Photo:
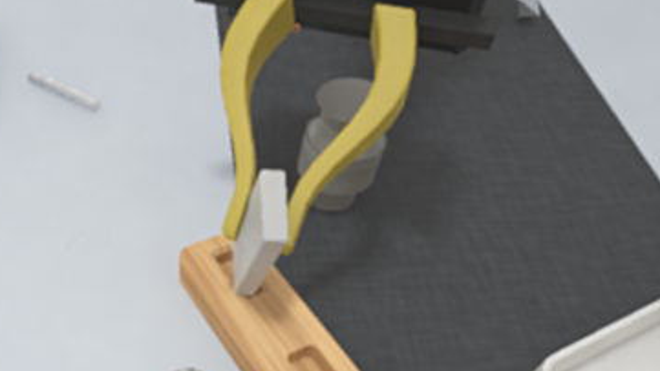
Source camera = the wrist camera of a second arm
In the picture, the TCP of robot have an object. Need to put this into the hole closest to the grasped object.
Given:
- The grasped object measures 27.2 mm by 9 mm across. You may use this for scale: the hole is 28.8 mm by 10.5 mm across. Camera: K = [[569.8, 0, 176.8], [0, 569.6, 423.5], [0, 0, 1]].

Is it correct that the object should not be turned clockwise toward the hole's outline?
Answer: Yes

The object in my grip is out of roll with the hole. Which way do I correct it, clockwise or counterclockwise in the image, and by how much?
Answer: Counterclockwise, by 25°.

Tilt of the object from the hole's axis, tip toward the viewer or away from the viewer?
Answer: Away

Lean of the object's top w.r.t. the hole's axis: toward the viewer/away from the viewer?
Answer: Toward

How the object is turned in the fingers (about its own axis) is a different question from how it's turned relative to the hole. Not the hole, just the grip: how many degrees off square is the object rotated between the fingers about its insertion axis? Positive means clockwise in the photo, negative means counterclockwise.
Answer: -24°

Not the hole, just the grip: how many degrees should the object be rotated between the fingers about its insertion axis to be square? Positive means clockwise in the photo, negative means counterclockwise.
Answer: 24°

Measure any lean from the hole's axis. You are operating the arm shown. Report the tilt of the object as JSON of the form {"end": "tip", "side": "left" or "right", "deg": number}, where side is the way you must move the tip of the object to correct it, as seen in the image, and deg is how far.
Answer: {"end": "tip", "side": "right", "deg": 9}

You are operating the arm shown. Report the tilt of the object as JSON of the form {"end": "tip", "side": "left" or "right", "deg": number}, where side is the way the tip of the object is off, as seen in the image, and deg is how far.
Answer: {"end": "tip", "side": "left", "deg": 9}
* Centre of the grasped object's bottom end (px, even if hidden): (242, 266)
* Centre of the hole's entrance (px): (239, 270)
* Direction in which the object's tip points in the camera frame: [-0.11, 0.16, 0.98]
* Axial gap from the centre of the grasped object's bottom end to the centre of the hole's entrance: 5.0 mm
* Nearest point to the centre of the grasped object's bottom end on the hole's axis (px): (240, 262)
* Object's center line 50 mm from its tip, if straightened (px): (258, 165)
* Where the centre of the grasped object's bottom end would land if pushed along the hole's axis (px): (241, 274)
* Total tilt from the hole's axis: 21 deg
